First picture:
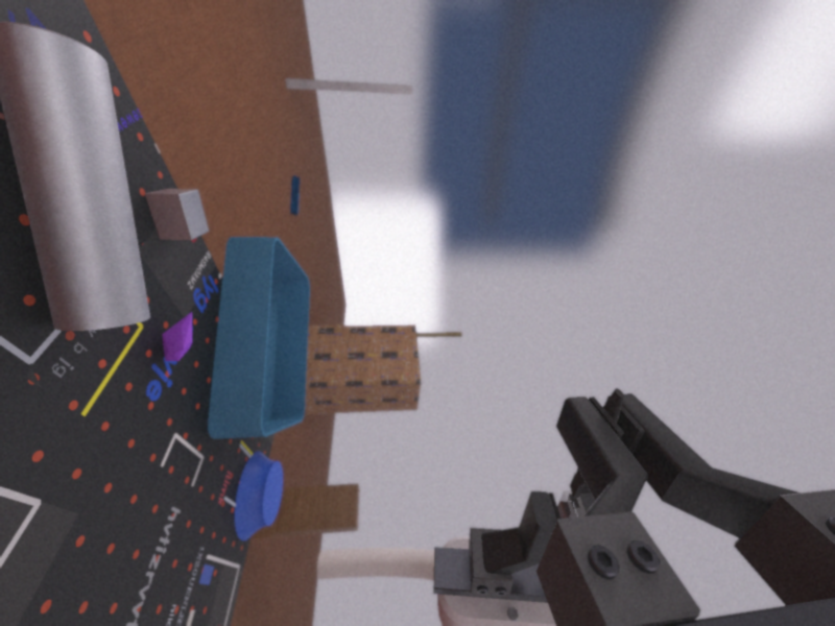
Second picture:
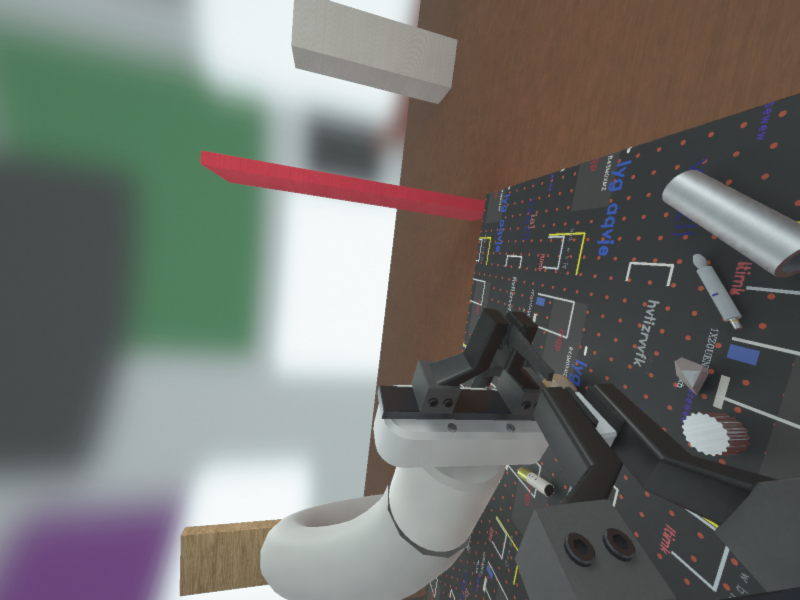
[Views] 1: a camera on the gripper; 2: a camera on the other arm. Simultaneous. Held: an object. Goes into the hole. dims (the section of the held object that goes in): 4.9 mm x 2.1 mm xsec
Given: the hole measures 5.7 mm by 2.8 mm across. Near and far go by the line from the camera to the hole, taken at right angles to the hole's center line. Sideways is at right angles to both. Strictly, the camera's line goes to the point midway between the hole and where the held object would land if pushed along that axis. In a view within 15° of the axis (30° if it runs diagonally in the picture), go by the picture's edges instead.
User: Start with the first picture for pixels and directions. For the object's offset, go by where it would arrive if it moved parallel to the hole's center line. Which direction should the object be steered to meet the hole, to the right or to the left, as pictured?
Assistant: It should be steered to the right.
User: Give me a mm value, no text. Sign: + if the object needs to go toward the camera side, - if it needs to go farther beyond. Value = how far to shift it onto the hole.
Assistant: -2
